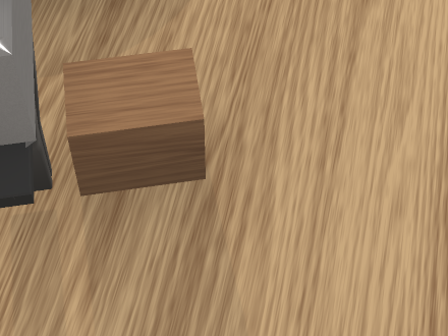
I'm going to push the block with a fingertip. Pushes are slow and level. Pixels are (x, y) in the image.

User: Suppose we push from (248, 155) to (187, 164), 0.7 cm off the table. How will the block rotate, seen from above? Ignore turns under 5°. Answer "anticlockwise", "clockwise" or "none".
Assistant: clockwise
